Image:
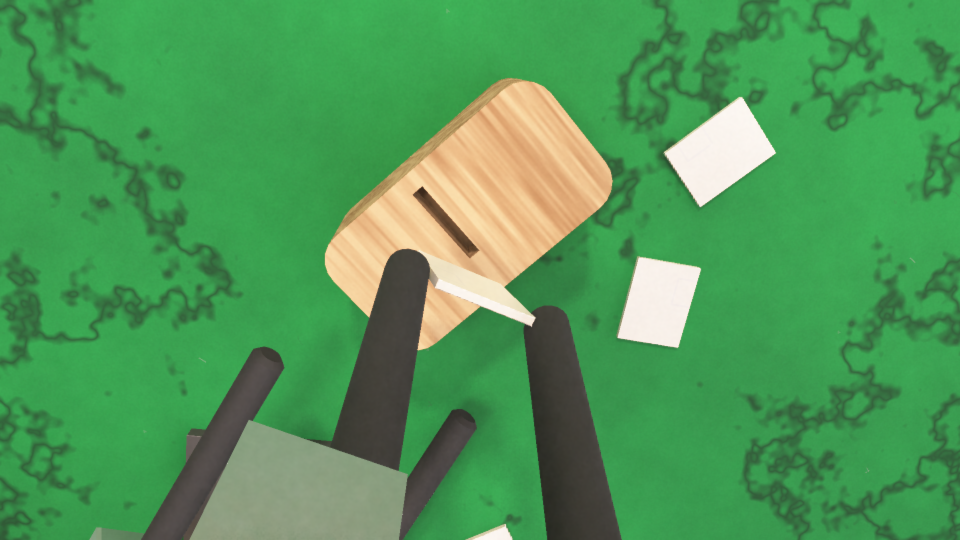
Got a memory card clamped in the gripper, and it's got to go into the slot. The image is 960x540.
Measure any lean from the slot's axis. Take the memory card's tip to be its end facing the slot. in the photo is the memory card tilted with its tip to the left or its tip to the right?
left
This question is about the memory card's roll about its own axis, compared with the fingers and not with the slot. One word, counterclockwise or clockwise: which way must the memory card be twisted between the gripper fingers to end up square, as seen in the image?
counterclockwise
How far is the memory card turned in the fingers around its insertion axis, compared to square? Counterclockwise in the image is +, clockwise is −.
-2°
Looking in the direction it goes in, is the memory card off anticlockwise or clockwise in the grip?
clockwise
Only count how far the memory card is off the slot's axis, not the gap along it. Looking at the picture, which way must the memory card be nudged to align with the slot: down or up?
Up
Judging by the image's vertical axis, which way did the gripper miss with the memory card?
Down
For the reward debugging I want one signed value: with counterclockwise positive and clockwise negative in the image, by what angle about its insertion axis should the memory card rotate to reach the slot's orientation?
-24°
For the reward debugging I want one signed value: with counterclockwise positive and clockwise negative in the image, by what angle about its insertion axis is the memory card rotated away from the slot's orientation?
24°
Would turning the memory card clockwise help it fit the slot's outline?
Yes.
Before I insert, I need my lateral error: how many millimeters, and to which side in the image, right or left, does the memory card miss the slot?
2.5 mm, right
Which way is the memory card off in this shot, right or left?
It's off to the right.
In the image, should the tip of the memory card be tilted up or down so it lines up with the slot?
up
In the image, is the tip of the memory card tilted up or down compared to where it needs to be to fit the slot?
down
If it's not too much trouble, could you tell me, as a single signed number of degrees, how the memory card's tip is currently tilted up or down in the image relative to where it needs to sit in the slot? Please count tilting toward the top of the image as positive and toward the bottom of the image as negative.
-3°
